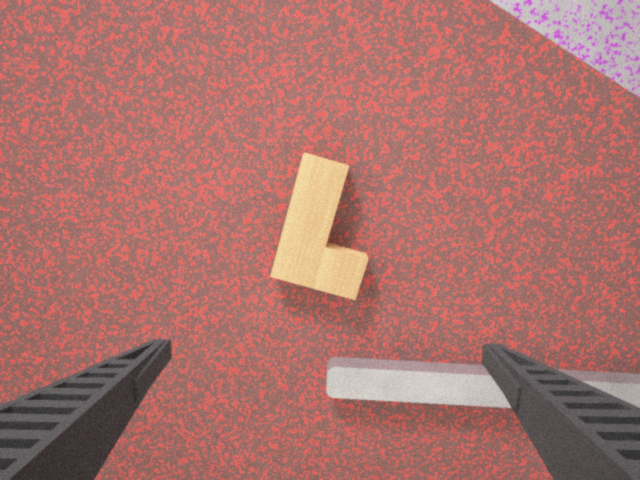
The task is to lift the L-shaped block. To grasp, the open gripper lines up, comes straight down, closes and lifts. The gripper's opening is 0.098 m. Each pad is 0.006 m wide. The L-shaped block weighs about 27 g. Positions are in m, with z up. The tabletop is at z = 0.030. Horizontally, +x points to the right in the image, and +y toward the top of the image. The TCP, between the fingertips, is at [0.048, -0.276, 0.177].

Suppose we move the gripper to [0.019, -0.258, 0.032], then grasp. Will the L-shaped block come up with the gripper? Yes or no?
Yes

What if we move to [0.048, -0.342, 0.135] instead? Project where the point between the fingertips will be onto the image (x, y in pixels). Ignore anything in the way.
[325, 440]

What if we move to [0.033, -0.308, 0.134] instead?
[290, 369]
